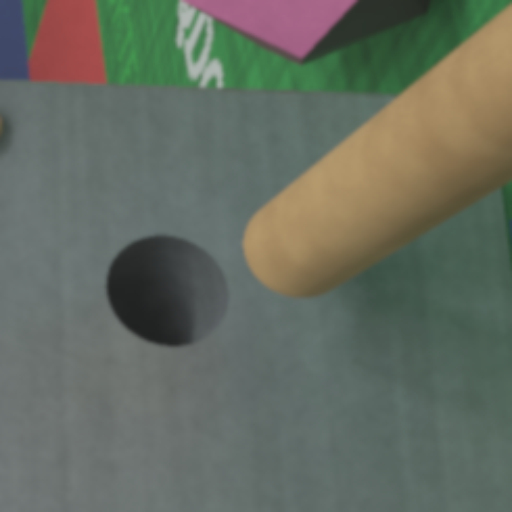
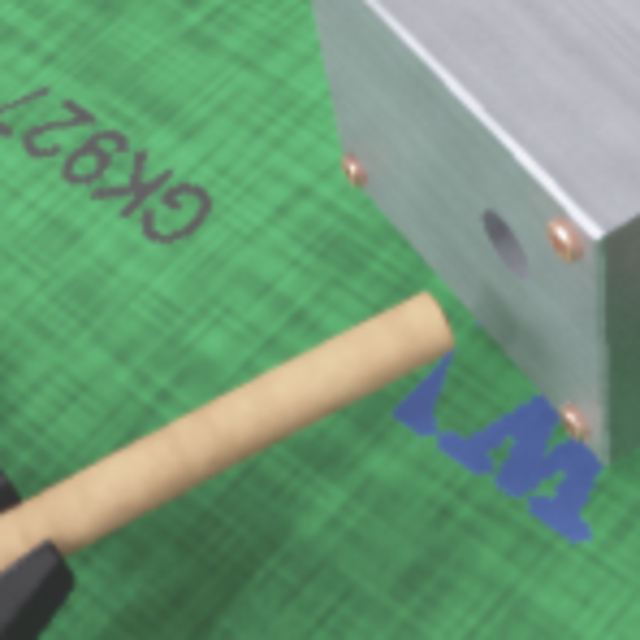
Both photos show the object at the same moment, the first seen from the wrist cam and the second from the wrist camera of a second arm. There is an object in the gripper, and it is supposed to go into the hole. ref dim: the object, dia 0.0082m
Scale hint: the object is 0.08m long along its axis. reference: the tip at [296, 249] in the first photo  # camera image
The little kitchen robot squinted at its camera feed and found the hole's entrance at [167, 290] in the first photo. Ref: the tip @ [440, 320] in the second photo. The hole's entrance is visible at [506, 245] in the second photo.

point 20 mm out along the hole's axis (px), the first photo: [246, 203]
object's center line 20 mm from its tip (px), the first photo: [405, 172]
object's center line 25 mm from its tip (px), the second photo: [265, 411]
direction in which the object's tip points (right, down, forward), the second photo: [0.84, -0.47, 0.26]
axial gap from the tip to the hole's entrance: 11 mm
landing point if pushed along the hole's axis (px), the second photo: [509, 277]
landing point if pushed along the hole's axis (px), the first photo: [249, 293]
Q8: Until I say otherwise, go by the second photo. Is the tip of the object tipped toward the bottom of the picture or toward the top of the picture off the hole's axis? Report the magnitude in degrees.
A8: 4.7 degrees down
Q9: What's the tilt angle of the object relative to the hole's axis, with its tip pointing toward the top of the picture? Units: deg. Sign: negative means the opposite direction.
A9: -4.7
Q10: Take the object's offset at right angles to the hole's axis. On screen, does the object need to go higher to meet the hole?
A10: Yes
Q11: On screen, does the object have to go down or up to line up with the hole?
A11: Up
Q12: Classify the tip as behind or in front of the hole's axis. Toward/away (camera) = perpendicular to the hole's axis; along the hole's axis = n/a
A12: behind
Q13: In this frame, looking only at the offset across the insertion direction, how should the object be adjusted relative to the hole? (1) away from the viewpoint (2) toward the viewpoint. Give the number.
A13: 2
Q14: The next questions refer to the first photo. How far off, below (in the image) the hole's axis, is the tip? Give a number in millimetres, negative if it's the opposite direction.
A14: 0
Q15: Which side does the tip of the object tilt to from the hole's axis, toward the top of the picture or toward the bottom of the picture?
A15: up
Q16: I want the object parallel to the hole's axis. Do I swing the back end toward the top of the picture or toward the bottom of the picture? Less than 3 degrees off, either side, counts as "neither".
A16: up
